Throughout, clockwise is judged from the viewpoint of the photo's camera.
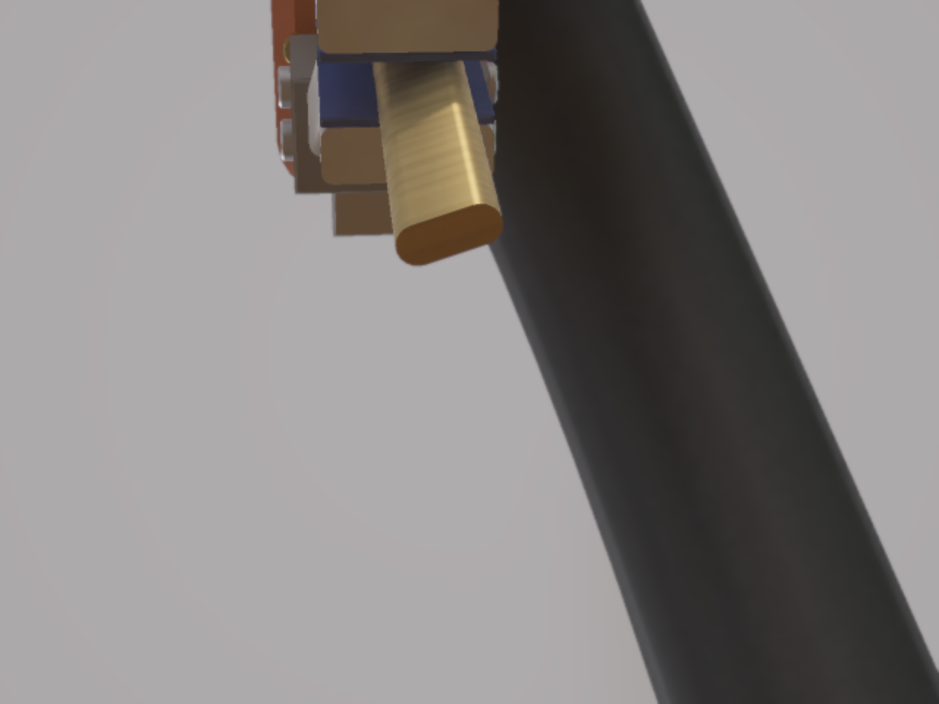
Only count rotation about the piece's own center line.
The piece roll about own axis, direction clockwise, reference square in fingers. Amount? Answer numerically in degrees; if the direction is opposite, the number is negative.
-19.0

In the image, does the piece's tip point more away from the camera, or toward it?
toward
